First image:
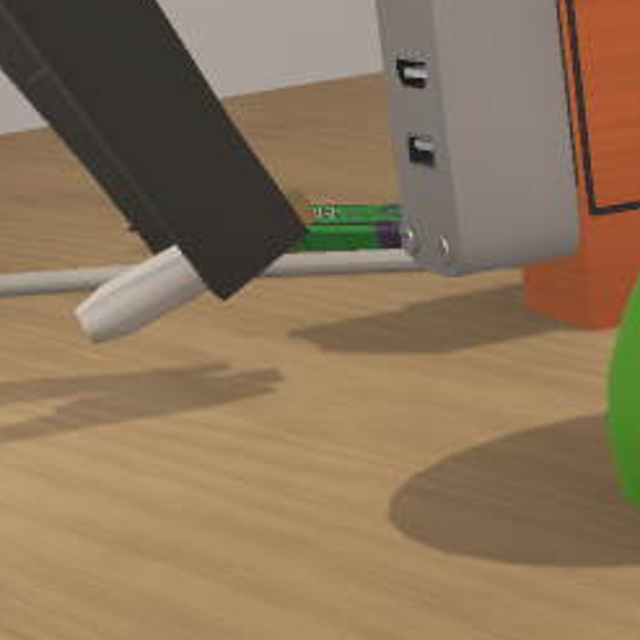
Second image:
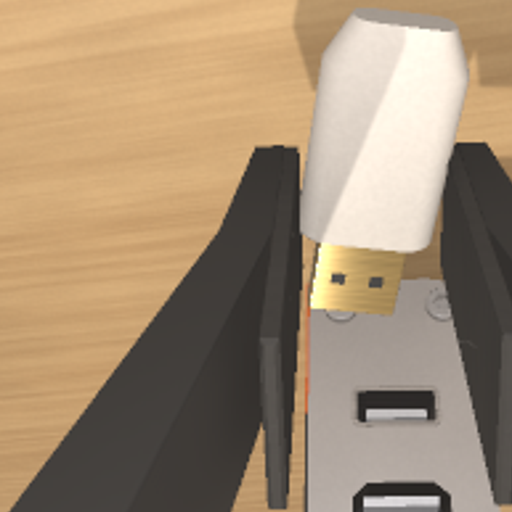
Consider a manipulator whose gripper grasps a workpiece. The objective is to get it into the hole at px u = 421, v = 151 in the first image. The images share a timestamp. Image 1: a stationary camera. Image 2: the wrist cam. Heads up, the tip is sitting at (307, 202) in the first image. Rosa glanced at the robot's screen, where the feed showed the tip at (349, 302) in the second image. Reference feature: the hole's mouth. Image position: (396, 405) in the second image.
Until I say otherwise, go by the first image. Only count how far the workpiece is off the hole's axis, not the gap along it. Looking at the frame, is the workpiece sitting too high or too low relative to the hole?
Too low

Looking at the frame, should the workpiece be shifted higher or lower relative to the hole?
Higher

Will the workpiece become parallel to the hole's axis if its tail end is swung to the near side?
yes

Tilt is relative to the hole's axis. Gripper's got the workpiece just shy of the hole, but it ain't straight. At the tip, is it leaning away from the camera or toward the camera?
Toward

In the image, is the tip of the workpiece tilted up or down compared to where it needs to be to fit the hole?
up

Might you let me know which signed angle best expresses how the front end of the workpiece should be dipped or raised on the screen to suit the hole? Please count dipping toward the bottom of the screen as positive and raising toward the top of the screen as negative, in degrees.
+20°

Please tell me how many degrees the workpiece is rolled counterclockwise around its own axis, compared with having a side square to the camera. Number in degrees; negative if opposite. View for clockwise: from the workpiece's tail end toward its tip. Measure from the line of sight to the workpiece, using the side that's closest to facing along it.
-12

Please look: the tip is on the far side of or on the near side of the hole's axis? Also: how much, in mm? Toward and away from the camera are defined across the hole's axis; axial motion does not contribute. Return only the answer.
near side, 6 mm

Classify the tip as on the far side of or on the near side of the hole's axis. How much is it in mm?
near side, 6 mm
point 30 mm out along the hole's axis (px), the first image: (262, 176)
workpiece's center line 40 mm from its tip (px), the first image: (103, 316)
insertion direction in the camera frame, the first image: [0.86, -0.18, 0.47]
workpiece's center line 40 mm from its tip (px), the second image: (400, 46)
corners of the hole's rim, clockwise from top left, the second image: (356, 391), (433, 390), (436, 420), (357, 421)
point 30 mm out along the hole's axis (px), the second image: (403, 314)
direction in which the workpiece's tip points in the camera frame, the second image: [-0.15, 0.89, 0.42]
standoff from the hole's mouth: 25 mm
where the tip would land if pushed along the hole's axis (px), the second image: (350, 377)
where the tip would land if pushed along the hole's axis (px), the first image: (438, 181)

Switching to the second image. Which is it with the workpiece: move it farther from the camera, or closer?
Move it closer to the camera, 4 mm.

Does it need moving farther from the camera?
No.
